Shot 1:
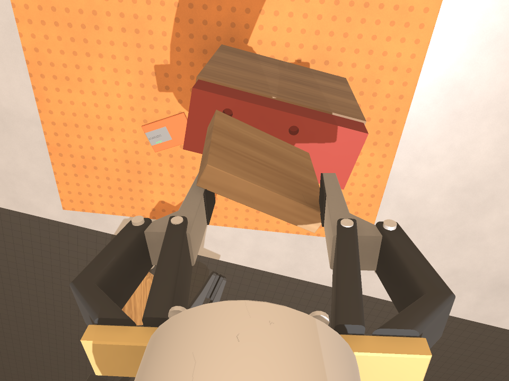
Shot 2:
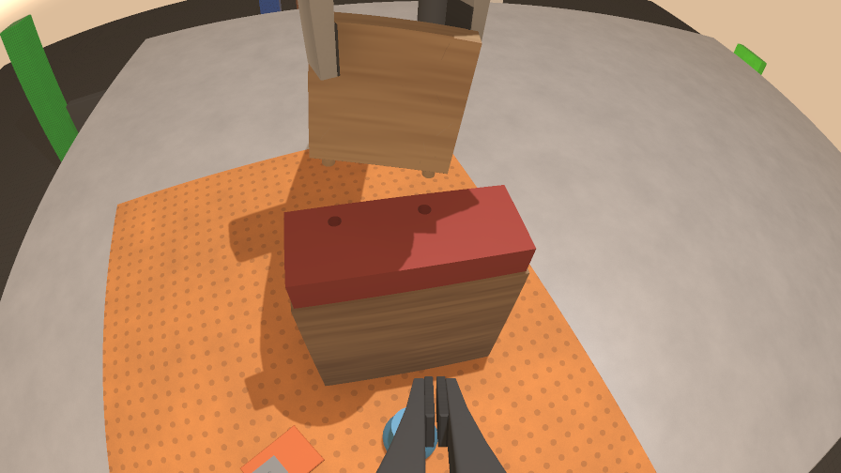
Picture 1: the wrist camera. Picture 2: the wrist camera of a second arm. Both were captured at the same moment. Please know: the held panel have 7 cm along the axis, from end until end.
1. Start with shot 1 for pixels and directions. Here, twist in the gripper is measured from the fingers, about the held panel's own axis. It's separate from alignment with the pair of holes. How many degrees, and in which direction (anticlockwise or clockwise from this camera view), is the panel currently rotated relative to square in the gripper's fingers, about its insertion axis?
29°, clockwise

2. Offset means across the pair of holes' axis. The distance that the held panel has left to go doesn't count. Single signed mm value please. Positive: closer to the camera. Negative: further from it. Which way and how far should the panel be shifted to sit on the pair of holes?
-2.8

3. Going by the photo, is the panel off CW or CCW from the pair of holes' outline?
It's off 14° CW.

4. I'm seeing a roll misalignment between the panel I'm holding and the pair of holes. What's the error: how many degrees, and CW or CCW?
14° CW

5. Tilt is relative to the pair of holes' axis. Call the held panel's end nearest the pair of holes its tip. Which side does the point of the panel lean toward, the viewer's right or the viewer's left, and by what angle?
The viewer's left, 6°

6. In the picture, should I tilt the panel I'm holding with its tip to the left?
No
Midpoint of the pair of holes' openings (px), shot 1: (260, 122)
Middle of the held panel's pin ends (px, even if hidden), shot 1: (259, 135)
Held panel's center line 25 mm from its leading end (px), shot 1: (260, 154)
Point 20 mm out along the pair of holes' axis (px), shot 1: (258, 134)
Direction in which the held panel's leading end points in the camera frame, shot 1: [-0.02, -0.55, 0.83]
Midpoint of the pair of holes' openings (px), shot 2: (380, 215)
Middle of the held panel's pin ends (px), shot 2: (378, 168)
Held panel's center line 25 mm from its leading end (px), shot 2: (383, 123)
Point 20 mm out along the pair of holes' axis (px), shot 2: (379, 186)
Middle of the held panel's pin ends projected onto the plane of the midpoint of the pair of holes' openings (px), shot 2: (379, 211)
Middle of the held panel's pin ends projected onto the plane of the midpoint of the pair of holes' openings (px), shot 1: (262, 118)

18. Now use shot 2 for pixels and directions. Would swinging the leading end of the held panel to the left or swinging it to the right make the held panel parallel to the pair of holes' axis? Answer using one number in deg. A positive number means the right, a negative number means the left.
6

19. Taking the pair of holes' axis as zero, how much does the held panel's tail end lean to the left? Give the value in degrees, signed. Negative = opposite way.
-6

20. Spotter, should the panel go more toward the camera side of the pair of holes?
Yes

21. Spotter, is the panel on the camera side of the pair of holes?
No
